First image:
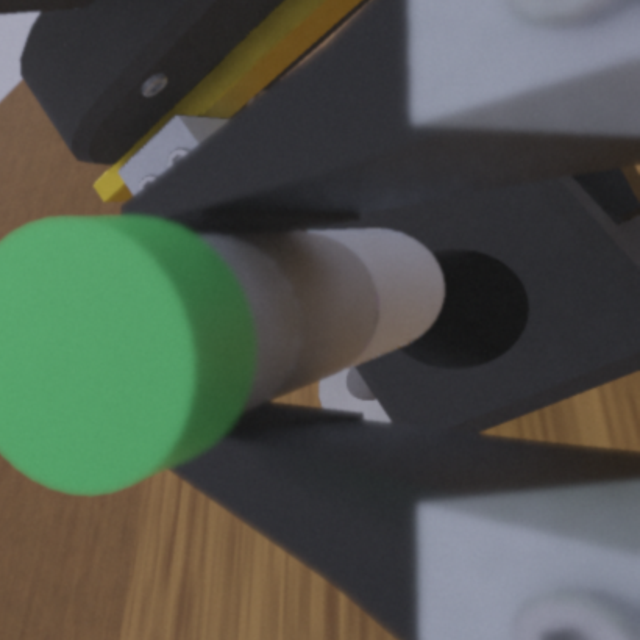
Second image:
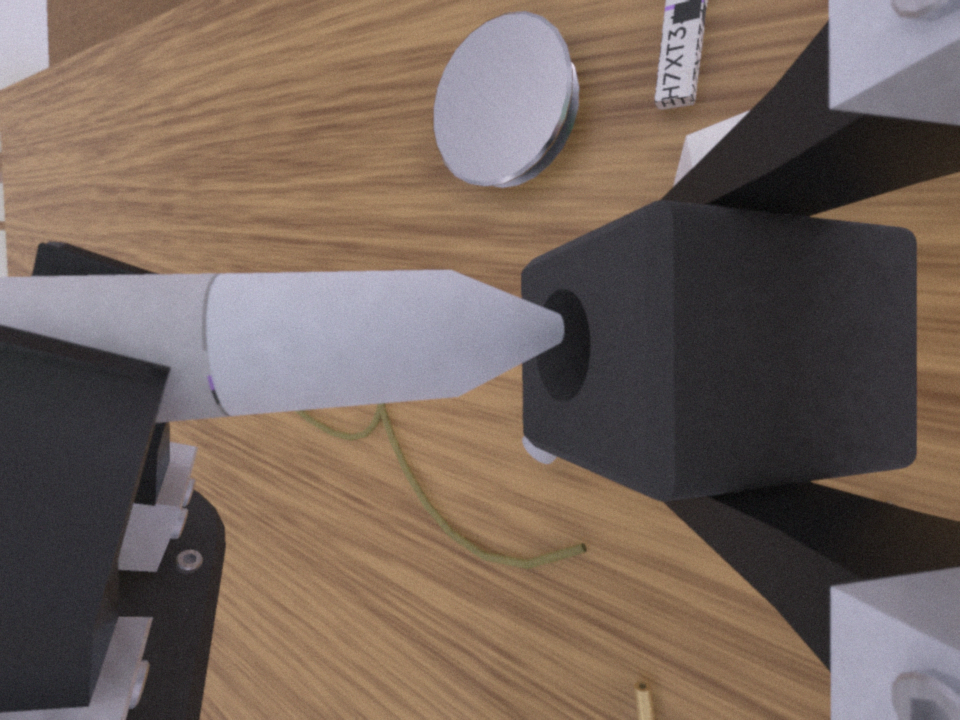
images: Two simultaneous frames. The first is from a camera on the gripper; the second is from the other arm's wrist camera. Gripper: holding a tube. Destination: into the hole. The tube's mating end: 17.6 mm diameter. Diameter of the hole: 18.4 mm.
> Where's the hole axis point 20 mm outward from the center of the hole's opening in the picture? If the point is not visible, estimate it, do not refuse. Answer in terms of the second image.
[440, 346]
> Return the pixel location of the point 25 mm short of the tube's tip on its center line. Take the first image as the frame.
[345, 295]
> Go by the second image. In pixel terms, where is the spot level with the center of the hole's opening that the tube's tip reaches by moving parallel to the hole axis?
[580, 328]
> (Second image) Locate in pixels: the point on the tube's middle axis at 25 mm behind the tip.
[384, 337]
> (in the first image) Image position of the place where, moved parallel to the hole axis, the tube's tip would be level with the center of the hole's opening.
[409, 283]
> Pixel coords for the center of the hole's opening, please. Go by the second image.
[560, 345]
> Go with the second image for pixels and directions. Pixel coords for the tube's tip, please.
[557, 328]
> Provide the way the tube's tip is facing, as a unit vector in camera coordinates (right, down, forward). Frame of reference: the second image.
[0.97, -0.06, 0.24]
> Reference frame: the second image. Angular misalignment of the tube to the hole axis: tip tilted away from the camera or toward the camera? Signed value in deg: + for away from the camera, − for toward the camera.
-4.4
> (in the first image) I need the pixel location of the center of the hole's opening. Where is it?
[450, 309]
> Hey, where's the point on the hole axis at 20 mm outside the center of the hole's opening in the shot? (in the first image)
[399, 316]
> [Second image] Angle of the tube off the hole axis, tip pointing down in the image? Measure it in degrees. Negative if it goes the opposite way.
-2.9
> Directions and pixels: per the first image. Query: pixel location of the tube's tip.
[400, 284]
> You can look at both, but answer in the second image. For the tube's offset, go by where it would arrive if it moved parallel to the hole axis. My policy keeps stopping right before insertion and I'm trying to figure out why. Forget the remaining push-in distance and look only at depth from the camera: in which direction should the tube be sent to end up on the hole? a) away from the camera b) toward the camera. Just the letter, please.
a
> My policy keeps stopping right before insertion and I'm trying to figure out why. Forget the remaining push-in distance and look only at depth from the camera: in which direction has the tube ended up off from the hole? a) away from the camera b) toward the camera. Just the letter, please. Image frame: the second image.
b
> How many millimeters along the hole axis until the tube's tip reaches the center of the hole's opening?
3.8 mm
